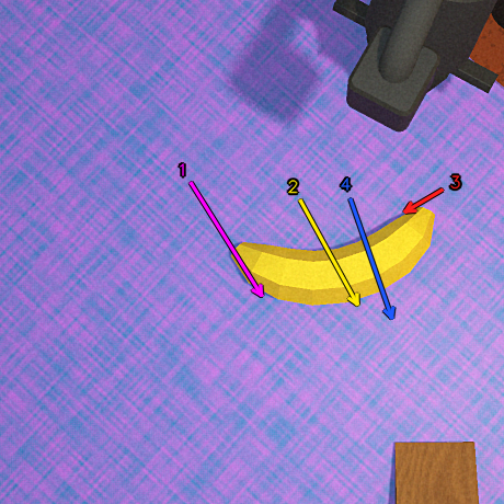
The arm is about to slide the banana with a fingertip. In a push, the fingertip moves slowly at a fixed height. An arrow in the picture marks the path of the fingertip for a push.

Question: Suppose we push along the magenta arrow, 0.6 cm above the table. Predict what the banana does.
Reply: It slides, and turns counterclockwise by about 25° (seen from above).
